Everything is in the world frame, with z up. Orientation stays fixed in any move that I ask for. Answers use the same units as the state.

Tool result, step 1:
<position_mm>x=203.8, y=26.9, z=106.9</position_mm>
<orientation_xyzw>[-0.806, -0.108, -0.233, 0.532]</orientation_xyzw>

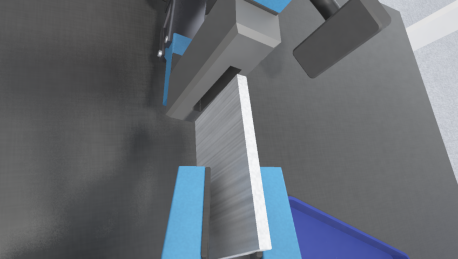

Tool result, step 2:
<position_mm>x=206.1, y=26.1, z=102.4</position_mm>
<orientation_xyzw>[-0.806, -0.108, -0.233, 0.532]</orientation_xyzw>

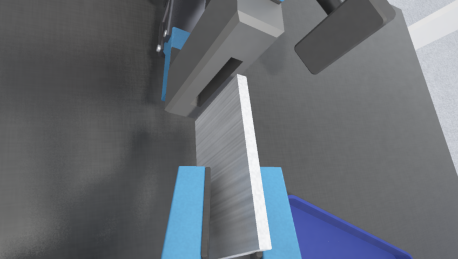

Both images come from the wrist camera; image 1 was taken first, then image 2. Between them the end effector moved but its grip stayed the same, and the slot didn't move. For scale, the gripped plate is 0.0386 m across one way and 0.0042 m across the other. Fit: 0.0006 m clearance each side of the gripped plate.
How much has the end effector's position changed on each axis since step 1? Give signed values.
x=2.3, y=-0.8, z=-4.5

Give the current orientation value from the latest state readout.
[-0.806, -0.108, -0.233, 0.532]

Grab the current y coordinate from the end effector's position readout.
26.1
